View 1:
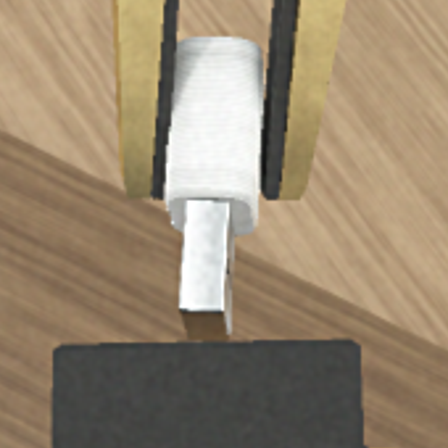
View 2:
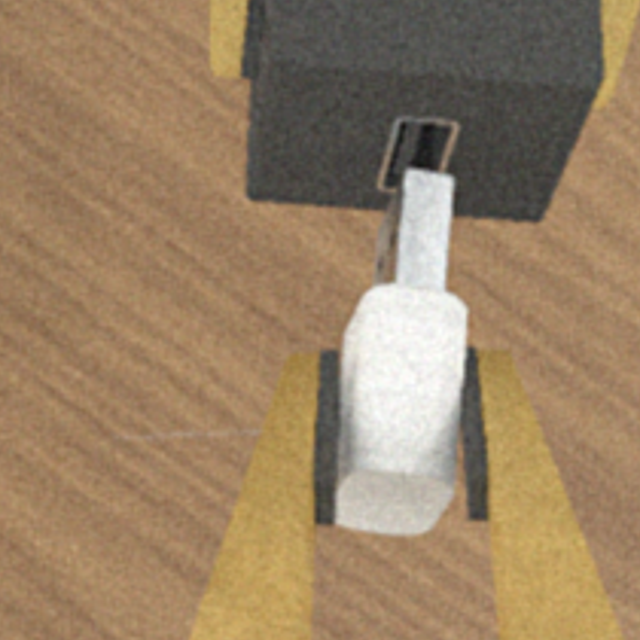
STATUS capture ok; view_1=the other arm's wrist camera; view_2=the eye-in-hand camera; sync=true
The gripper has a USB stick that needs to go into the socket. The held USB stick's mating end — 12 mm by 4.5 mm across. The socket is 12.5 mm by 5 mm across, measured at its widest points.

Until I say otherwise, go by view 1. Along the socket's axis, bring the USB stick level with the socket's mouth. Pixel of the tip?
[205, 371]

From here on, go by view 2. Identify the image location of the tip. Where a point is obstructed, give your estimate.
[415, 201]

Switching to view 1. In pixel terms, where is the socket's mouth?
[204, 371]

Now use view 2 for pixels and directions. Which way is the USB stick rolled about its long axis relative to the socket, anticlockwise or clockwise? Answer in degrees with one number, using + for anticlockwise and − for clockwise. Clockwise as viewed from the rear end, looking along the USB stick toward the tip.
-4

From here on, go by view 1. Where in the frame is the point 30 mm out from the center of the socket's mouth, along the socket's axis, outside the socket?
[199, 95]

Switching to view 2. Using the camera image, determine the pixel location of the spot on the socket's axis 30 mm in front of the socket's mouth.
[417, 458]

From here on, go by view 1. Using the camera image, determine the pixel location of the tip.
[204, 327]

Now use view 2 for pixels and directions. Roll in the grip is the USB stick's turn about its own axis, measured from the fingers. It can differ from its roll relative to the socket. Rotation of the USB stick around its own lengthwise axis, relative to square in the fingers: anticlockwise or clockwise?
Clockwise

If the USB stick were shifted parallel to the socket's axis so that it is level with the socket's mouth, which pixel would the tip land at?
[415, 157]

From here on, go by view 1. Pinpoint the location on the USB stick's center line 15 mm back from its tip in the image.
[212, 189]

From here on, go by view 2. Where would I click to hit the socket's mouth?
[416, 156]

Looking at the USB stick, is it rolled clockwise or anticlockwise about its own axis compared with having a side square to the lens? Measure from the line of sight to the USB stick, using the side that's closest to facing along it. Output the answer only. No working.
Clockwise

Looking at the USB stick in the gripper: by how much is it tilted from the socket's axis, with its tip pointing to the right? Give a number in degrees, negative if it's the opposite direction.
4

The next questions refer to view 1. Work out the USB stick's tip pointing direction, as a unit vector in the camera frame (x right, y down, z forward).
[-0.06, 0.96, -0.27]

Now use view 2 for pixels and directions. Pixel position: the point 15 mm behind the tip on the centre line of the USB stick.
[402, 350]
